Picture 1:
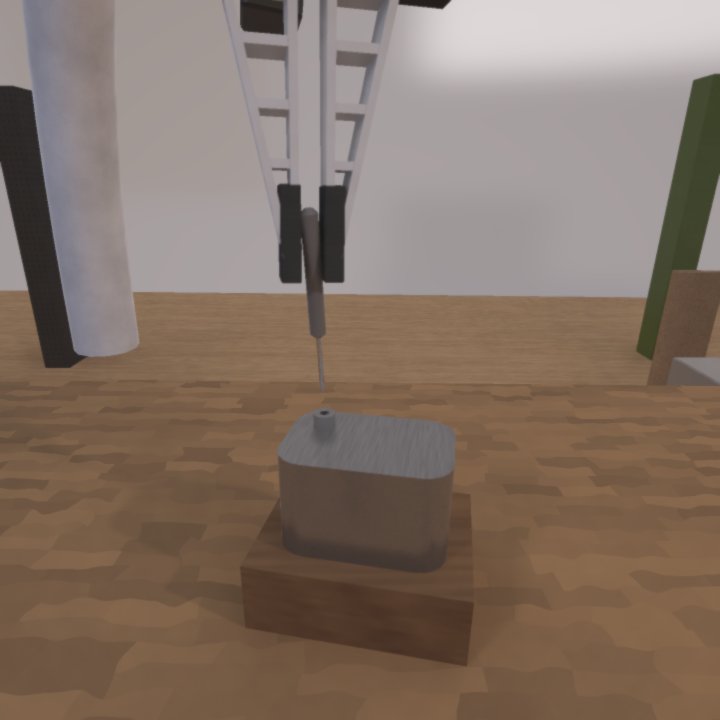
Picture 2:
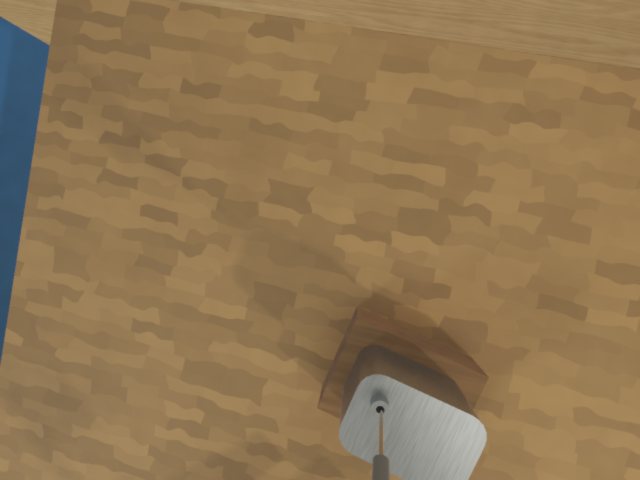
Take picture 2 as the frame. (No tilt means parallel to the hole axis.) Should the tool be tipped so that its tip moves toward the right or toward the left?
Its tip should move toward the left.

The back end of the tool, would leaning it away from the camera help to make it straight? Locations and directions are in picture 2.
No

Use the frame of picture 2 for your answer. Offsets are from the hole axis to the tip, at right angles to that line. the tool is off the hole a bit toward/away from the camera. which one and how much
toward, 4.5 mm

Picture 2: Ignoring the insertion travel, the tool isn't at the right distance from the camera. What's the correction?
Move it farther from the camera.

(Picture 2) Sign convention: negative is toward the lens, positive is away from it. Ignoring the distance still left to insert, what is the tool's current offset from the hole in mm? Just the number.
-4.5
